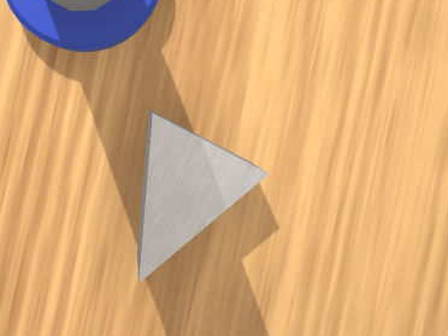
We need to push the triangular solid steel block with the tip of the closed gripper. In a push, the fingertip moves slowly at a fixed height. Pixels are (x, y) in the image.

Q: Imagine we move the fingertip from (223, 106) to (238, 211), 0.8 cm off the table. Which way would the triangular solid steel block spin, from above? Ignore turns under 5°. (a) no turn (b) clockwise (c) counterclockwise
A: b

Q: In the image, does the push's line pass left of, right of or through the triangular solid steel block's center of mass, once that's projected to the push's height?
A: Right of it

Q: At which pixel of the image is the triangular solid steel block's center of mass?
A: (182, 182)
